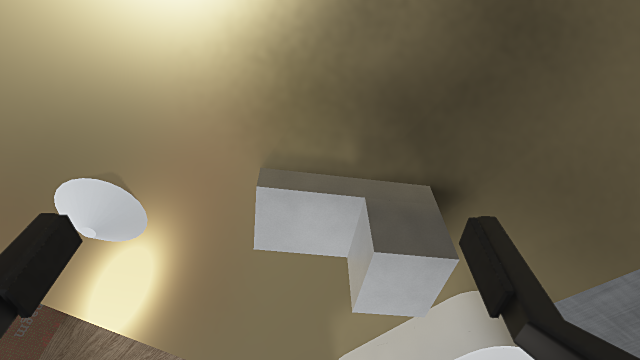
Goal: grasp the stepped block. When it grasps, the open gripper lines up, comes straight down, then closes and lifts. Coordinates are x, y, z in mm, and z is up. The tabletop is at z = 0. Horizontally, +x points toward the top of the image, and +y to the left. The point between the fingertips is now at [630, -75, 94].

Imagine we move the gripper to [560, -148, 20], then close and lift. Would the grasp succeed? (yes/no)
yes

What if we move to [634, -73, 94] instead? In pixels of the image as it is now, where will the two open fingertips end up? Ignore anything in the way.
[64, 216] and [461, 218]

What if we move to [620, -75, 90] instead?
[100, 243] and [448, 245]

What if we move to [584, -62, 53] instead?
[146, 233] and [373, 234]

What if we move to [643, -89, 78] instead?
[143, 147] and [508, 151]

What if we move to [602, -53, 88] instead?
[55, 275] and [364, 276]

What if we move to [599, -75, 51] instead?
[168, 204] and [408, 206]

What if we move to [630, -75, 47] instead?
[147, 130] and [419, 134]
